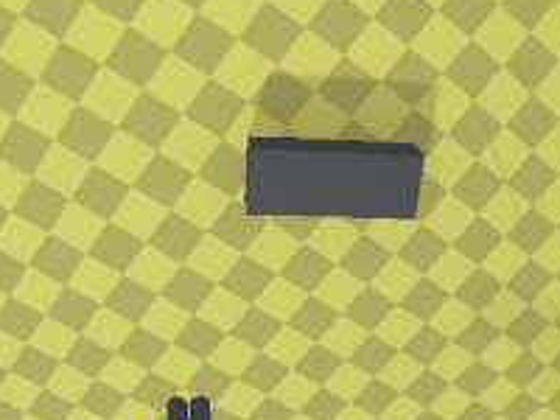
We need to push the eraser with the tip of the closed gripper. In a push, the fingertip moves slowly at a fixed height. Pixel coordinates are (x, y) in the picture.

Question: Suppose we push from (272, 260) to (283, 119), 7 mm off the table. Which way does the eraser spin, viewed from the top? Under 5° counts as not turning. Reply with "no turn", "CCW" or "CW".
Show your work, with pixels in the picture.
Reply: In the picture, it goes mostly up.
The center of mass is at (333, 178).
The push's line passes left of the center of mass.
Pushing up, left of the center of mass, turns it clockwise.
Answer: CW
